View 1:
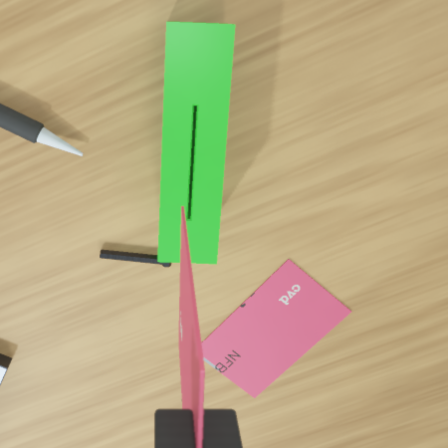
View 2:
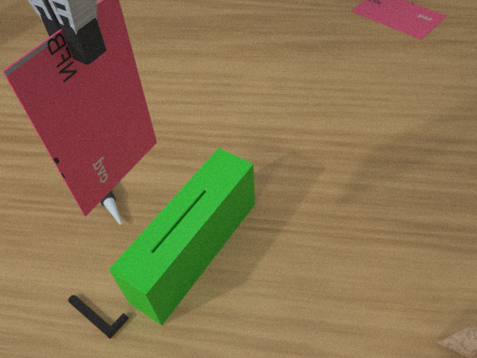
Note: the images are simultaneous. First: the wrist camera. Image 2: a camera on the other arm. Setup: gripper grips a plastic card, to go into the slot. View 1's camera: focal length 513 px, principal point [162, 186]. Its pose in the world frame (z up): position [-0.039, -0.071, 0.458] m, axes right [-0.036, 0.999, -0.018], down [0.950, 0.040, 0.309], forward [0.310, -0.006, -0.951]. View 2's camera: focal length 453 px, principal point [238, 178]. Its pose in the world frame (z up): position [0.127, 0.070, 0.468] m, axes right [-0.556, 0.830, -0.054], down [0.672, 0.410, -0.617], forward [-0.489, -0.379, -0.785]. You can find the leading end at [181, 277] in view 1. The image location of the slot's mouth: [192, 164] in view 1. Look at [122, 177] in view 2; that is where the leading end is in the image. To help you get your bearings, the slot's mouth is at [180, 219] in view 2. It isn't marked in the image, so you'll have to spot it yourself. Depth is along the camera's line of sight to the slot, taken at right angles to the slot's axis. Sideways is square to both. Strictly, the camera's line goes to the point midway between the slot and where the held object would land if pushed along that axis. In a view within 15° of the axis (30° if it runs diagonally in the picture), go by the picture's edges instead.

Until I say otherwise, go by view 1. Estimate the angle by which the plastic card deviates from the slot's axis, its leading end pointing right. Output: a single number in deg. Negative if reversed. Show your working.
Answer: Leading end at [181, 277]
50 mm back along its center line: [188, 367]
If it were straight, that would be at [184, 367]
The difference has a component of 4.3 px right
At about 3.79 px/mm, that's 4.3 / 3.79 = 1.1 mm
Its rear end leans asin(1.1 / 50) = 1° that way, so its leading end points left
Answer: -1
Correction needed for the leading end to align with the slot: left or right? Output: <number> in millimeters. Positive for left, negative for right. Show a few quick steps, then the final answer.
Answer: Leading end at [181, 277], slot at [192, 164]
Gap along the axis ≈ 65.0 mm
Pushed straight in, it lands at [178, 211]
Its miss has a component of 17.0 px left
Scale that way ≈ 2.13 px/mm
Offset = 17.0 / 2.13 = 8.0 mm
Answer: -8.0
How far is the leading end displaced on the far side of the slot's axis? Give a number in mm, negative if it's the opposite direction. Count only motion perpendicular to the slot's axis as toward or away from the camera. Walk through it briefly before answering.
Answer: View 1: leading end at [181, 277], slot at [192, 164]
View 2: leading end at [122, 177], slot at [180, 219]
Let g be the gap along the axis, d the offset away from view 1's camera, and s the offset to the right in view 1
s ≈ -8.0 mm
In view 1 it looks 39.0 mm out along the axis: 0.27 g + 0.96 d + 0.06 s = 39.0
In view 2 it looks 28.1 mm out along the axis: 0.57 g - 0.59 d - 0.58 s = 28.1
Solving: g = 64.8 mm, d = 22.9 mm
Answer: 22.9
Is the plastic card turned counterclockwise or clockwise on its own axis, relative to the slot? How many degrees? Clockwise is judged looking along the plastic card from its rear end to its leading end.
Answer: Counterclockwise, 2 degrees
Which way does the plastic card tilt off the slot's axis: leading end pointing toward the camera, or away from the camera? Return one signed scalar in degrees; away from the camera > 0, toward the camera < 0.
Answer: 0
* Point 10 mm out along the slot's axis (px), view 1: [193, 170]
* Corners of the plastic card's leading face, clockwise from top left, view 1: [181, 209], [183, 209], [180, 338], [178, 338]
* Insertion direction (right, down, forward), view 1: [0.02, -0.31, 0.95]
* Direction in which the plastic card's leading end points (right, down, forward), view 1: [0.00, -0.31, 0.95]
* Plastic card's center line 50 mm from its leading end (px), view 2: [93, 103]
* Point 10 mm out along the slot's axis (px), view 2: [177, 210]
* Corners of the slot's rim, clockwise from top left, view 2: [204, 190], [205, 191], [154, 251], [152, 250]
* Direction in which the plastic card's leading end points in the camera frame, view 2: [0.04, 0.61, 0.79]
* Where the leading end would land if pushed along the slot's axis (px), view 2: [149, 243]
